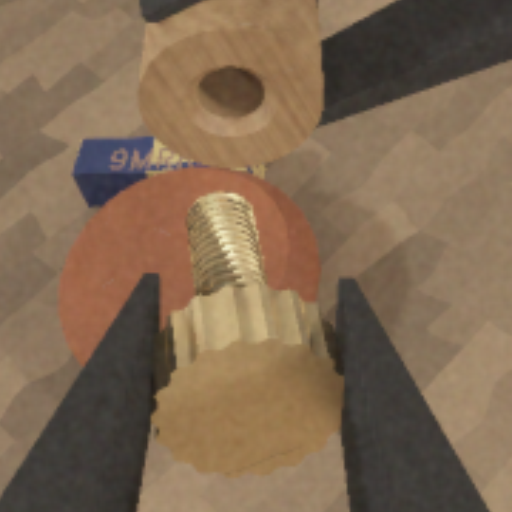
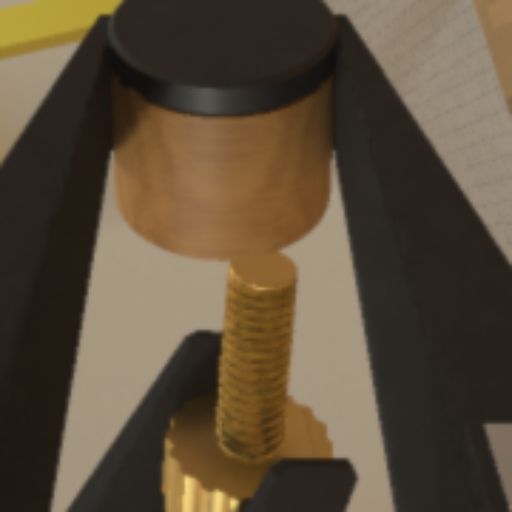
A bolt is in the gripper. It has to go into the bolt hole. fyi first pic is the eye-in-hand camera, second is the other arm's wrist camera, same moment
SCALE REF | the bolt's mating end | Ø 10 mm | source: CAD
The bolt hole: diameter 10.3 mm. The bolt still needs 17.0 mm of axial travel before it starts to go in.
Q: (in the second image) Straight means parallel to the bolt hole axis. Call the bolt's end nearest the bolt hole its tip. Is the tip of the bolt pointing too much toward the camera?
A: No
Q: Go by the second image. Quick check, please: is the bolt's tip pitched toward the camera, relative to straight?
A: No
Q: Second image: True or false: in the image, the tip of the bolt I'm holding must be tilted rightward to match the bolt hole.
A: False
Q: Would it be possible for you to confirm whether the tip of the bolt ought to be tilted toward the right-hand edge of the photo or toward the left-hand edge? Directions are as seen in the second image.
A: It ought to be tilted toward the left-hand edge.
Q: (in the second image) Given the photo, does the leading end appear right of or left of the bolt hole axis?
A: Right
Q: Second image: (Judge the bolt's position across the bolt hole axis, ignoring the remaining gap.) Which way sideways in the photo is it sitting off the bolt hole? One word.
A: right
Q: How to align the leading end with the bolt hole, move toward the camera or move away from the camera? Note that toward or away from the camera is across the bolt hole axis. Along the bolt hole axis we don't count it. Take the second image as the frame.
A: Toward
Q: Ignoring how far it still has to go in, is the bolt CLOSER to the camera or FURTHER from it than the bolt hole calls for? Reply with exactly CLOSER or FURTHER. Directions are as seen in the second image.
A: FURTHER
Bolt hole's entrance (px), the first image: x=230, y=102
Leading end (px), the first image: x=219, y=216
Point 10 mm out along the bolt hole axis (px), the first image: x=229, y=148
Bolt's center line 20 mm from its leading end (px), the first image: x=235, y=313
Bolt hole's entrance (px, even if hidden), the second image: x=222, y=185
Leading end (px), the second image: x=263, y=266
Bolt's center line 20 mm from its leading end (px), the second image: x=253, y=393
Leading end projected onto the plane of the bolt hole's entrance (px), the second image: x=264, y=164
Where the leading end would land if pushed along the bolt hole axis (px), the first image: x=222, y=135
